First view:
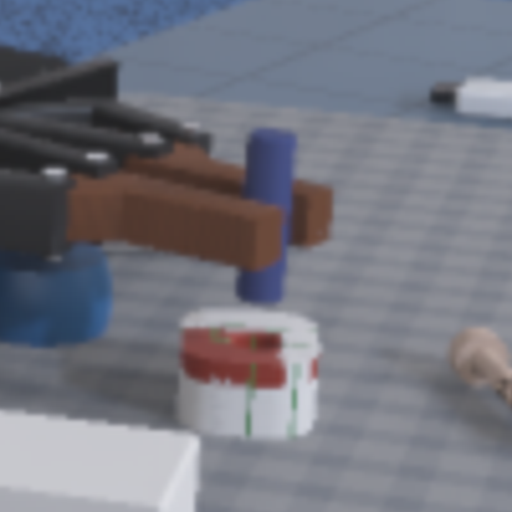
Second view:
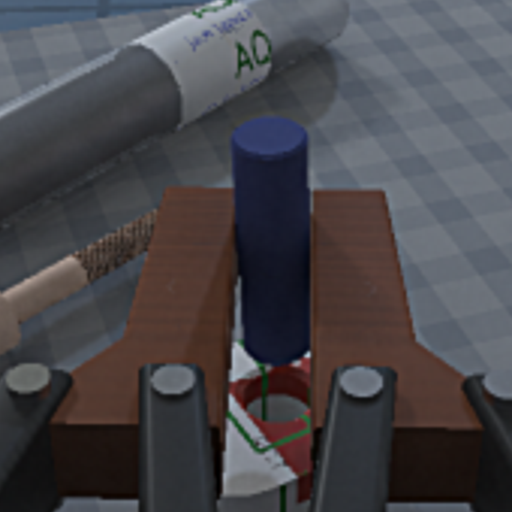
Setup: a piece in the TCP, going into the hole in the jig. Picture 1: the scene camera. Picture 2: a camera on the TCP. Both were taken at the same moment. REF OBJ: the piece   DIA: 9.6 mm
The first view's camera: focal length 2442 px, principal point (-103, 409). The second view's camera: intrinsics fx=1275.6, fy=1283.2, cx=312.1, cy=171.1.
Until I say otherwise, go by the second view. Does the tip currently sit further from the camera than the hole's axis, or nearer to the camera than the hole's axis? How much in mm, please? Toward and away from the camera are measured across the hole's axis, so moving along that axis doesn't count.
Nearer, 0.1 mm
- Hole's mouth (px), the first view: (256, 340)
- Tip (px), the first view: (259, 298)
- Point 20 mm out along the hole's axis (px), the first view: (263, 245)
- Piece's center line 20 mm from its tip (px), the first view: (266, 201)
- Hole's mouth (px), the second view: (277, 392)
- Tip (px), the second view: (277, 344)
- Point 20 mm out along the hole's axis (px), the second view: (278, 279)
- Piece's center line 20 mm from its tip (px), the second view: (273, 226)
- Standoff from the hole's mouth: 8.9 mm
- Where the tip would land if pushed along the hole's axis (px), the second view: (277, 393)
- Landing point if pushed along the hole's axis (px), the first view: (256, 340)
